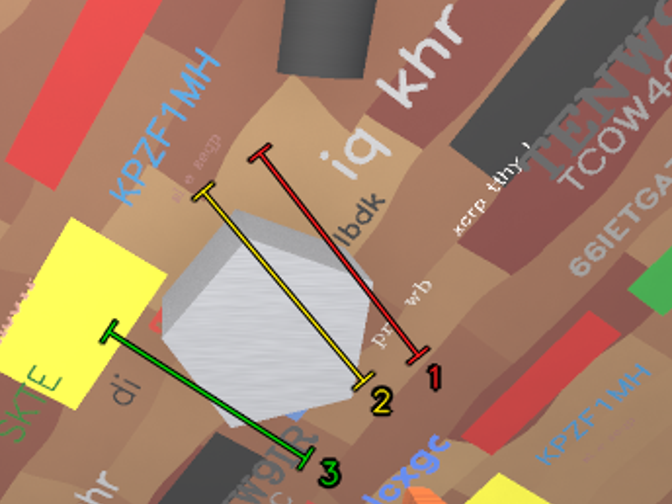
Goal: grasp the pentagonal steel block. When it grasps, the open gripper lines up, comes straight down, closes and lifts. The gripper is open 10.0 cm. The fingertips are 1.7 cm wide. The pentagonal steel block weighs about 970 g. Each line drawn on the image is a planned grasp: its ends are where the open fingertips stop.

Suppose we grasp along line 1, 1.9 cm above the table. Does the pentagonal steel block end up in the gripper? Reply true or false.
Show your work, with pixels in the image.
Open fingertips: (259, 153) and (418, 355)
Way in: clear.
The fingers overlap it by 1.7 cm from their tips.
They meet a corner or a slope.
That's too steep for friction to hold.
Answer: false
